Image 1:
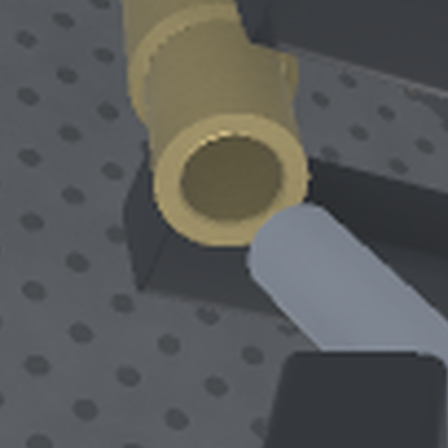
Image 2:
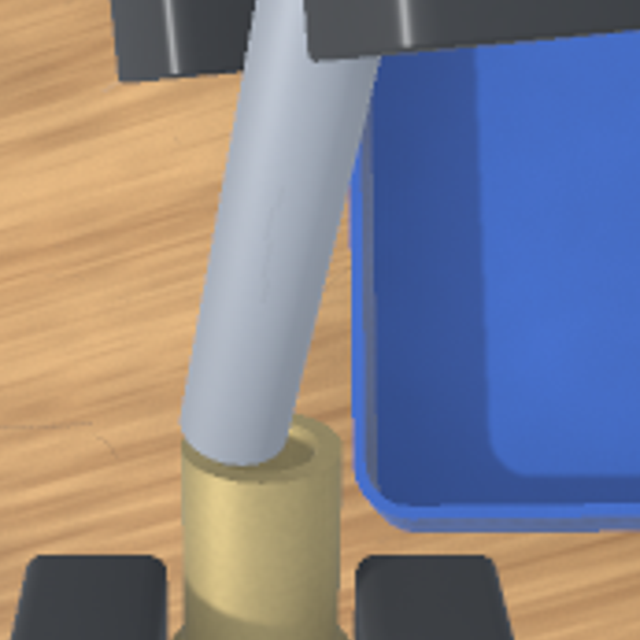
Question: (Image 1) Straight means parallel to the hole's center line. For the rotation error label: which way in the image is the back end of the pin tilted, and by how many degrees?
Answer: Right, 20°

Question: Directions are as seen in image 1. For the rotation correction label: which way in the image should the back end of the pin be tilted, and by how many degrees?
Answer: Left, 20°

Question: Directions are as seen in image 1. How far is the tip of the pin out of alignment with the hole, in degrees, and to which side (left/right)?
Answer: 20 degrees, left

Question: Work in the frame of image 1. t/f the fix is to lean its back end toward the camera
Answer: true

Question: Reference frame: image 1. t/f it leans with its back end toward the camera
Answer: false

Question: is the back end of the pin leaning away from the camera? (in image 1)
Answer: yes

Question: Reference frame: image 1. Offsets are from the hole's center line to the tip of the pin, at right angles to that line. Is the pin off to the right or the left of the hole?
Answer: It's off to the right.

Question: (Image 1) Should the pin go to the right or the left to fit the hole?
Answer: It should go to the left.

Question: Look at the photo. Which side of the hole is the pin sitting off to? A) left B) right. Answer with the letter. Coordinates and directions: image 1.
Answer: B

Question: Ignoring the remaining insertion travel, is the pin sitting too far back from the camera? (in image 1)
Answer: Yes.
